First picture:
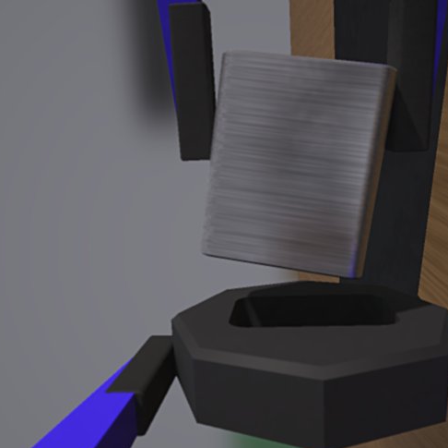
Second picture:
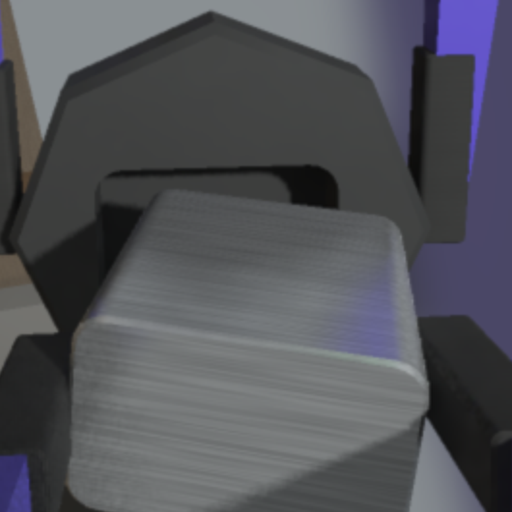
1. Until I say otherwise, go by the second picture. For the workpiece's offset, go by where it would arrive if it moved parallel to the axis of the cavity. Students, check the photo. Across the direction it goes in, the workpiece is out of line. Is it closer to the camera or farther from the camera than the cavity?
Farther
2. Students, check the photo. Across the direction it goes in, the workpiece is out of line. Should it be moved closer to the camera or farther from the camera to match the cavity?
Closer
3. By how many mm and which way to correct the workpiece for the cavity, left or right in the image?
7 mm left
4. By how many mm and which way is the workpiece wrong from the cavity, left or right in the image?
7 mm right
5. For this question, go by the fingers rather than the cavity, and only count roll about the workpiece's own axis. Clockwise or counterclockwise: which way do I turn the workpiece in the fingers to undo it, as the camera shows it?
counterclockwise
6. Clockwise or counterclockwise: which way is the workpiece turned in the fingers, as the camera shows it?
clockwise
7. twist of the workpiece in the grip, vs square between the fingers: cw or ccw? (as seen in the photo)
cw
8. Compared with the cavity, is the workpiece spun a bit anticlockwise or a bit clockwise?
clockwise
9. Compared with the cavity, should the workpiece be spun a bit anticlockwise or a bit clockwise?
anticlockwise
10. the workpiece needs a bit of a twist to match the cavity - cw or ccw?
ccw
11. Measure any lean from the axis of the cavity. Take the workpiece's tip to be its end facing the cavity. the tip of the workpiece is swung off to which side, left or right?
right
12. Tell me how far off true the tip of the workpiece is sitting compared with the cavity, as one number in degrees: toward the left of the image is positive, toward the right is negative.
-10°
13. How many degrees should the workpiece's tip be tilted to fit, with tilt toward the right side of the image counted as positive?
-10°
